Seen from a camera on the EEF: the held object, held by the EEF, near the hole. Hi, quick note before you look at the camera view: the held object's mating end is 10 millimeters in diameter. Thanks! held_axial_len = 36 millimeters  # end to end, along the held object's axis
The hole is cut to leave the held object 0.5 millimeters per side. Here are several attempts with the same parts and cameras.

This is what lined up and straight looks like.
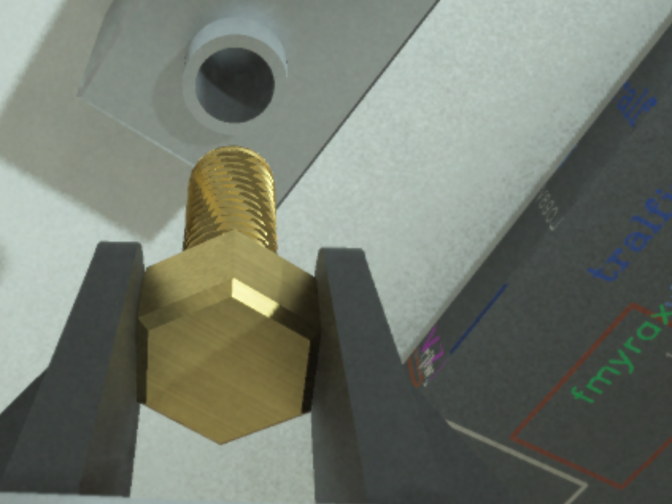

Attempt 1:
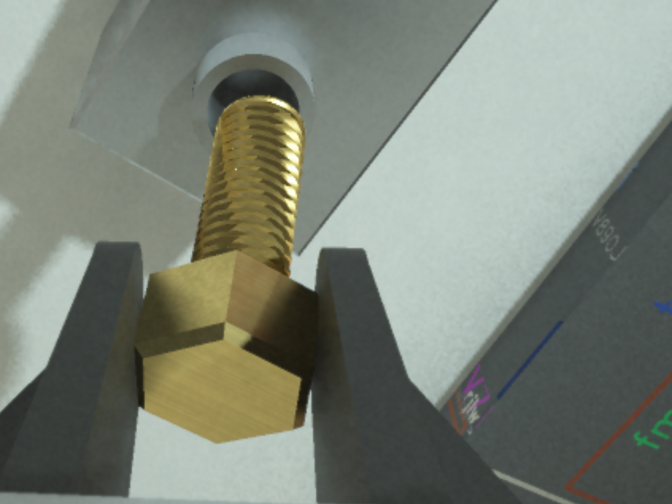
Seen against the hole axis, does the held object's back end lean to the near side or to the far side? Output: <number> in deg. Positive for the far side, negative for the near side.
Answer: 16

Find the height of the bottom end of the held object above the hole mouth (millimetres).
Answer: 8.4

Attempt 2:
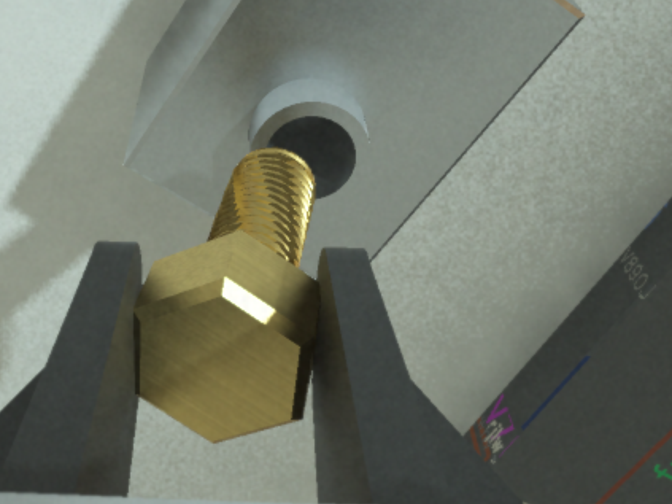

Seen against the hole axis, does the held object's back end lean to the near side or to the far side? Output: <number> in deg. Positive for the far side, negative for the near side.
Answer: -1

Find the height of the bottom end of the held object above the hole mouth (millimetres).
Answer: 7.5

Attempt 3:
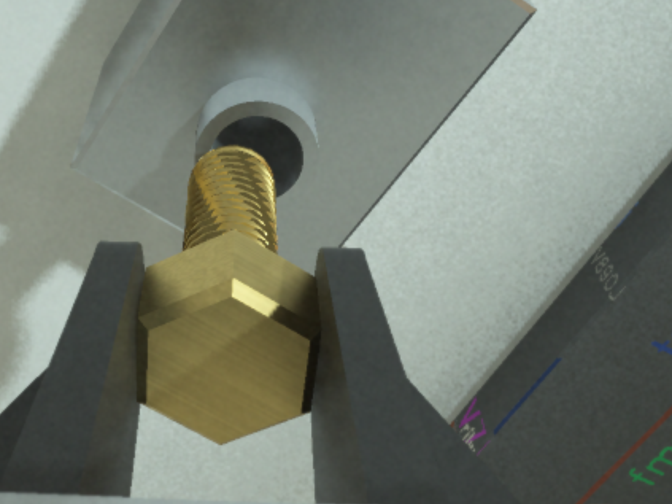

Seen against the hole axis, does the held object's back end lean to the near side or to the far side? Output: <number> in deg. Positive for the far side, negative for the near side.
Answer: 0

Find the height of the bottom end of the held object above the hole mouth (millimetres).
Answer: 3.9

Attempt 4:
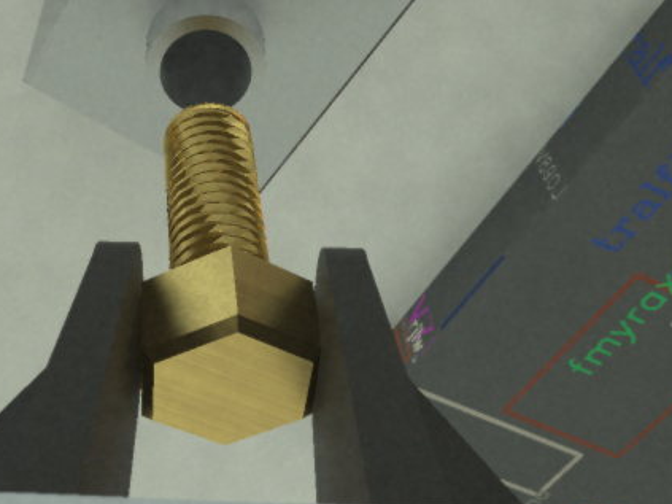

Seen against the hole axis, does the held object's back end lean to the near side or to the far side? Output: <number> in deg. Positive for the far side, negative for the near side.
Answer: 8

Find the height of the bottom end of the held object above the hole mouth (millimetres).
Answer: 12.2

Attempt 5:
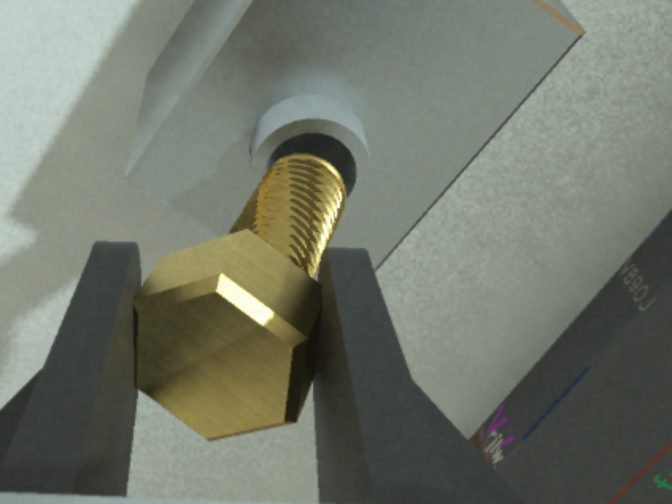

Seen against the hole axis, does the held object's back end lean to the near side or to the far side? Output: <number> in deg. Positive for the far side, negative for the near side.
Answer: -3

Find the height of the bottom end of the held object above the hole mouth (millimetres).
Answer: 7.3
